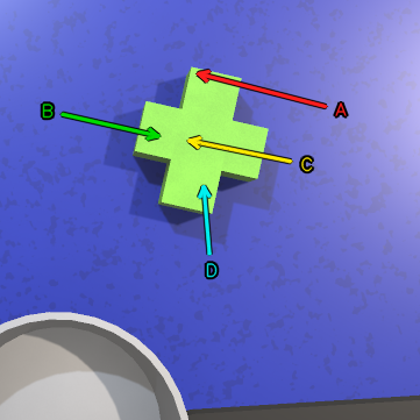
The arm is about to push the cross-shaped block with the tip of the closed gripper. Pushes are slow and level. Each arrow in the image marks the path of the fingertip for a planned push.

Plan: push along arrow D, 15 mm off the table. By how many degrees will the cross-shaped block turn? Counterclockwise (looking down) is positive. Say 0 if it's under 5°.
0

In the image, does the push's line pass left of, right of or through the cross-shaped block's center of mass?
Through it

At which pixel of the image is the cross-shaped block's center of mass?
[198, 142]

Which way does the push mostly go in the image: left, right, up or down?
up

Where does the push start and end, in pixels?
From [209, 253] to [203, 187]
